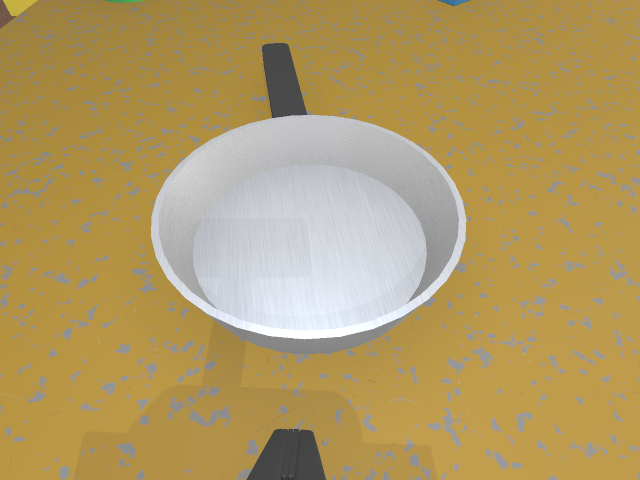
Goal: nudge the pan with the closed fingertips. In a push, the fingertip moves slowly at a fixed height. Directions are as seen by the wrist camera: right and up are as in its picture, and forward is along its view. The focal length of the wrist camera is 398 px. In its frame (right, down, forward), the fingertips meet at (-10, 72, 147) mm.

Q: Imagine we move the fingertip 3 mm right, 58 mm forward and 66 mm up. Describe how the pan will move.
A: It slides along with almost no turn.

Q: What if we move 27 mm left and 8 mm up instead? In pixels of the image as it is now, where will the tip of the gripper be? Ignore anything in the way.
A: (220, 412)

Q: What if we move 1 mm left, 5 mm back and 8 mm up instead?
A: (290, 418)

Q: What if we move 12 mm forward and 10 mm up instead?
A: (295, 393)

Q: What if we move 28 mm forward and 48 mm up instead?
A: (297, 294)

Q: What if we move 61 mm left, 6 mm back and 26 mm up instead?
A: (121, 369)

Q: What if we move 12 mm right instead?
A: (326, 433)
